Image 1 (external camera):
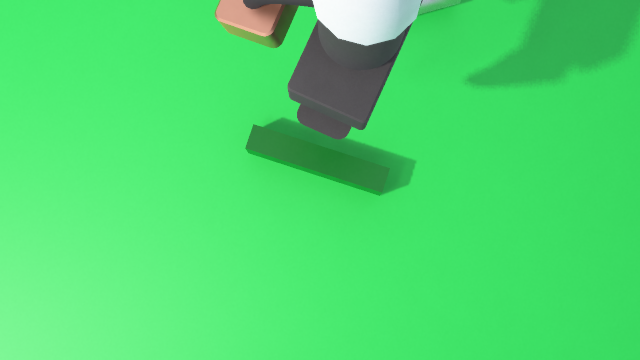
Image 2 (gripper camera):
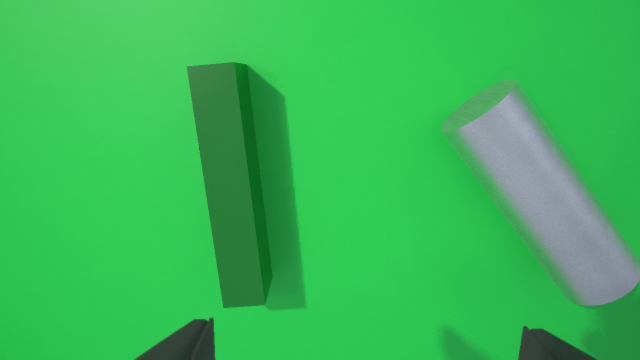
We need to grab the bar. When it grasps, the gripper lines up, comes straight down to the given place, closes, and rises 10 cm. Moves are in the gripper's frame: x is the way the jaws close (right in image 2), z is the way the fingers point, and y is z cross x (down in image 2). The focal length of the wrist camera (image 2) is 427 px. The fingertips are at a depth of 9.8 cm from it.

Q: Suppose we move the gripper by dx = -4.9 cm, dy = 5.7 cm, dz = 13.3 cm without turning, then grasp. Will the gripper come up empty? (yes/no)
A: no

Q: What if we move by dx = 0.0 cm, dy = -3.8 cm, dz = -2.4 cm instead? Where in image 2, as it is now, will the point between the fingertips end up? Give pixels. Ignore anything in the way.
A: [392, 215]

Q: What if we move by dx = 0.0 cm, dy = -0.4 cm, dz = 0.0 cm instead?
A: [367, 326]
